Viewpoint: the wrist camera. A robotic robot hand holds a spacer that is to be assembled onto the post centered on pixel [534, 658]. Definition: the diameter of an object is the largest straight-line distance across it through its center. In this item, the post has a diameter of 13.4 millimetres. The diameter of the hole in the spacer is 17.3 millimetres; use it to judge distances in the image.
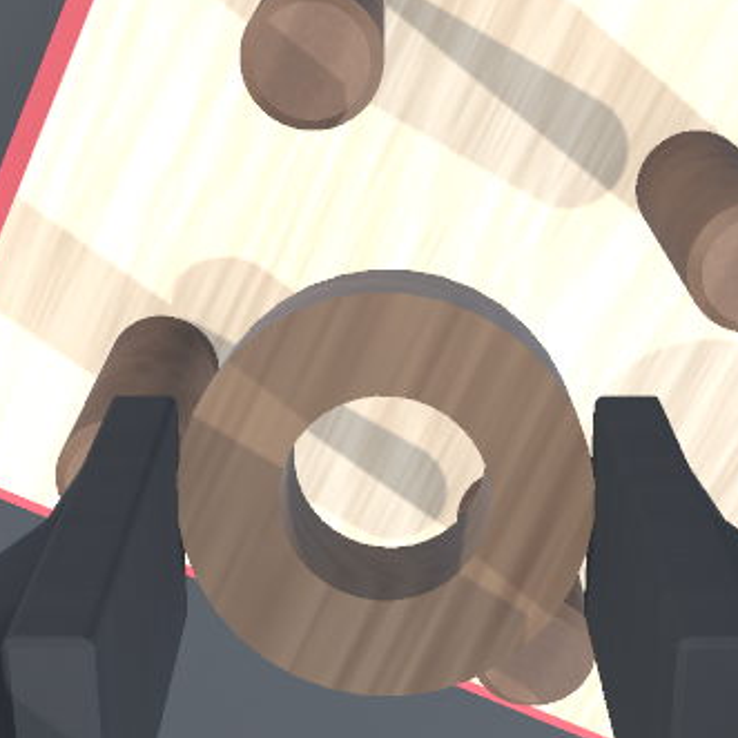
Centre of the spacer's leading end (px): (389, 455)
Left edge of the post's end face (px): (483, 663)
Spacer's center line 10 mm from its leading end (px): (386, 486)
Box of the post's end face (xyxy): [483, 613, 585, 702]
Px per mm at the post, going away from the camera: 8.2
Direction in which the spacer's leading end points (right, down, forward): [0.03, -0.19, 0.98]
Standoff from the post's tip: 14 mm
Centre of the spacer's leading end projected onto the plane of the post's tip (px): (389, 398)
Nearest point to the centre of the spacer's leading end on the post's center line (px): (547, 734)

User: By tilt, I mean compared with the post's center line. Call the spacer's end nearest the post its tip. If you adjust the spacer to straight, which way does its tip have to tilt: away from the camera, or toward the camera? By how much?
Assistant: Toward the camera, 9 degrees

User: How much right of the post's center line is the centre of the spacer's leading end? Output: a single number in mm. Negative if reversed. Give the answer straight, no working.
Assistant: -12

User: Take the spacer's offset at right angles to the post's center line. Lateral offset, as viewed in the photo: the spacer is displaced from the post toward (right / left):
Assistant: Left

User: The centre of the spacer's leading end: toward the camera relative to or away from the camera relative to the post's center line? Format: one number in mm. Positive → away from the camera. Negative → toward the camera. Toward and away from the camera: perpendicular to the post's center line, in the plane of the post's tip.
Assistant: -31

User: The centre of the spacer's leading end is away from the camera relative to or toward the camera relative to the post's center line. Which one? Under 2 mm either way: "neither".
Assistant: Toward
